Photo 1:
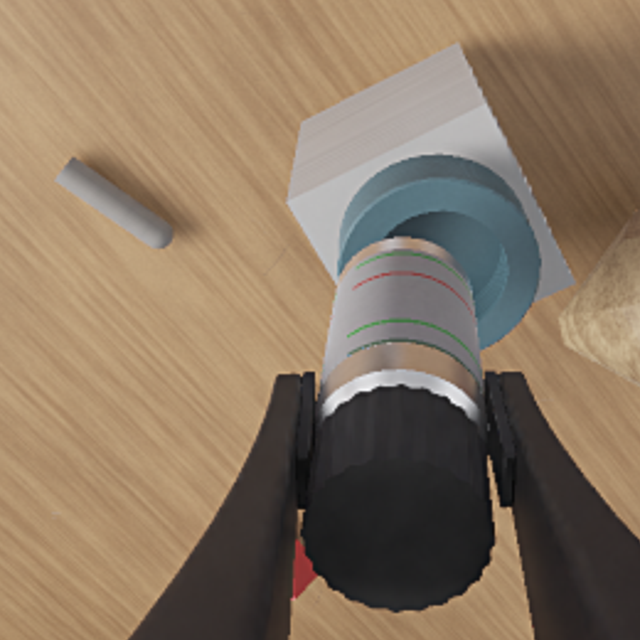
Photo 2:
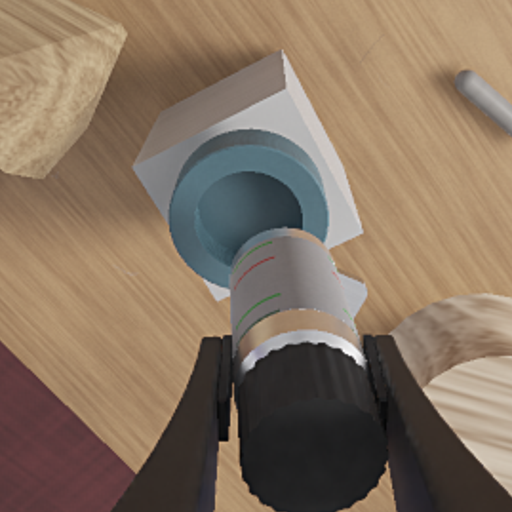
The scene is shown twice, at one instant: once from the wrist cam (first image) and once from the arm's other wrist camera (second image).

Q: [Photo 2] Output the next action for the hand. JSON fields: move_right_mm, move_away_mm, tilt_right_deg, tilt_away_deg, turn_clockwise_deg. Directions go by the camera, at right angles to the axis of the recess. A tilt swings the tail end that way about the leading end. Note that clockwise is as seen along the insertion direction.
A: {"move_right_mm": -6.7, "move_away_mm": -4.1, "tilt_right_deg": -4, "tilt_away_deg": 0, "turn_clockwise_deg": 0}
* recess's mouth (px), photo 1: (439, 273)
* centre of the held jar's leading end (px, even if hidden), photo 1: (404, 293)
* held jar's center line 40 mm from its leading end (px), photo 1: (399, 471)
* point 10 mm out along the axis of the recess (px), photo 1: (445, 303)
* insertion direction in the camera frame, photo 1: [-0.01, -0.34, 0.94]
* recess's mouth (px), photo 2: (248, 221)
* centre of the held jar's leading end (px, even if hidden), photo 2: (281, 270)
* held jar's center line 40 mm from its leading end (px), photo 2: (306, 408)
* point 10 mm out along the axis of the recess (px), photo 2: (247, 243)
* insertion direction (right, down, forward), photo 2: [-0.01, -0.34, 0.94]
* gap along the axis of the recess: 14 mm
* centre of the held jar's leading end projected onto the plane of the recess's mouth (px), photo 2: (280, 239)
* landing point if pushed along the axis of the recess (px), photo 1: (400, 251)
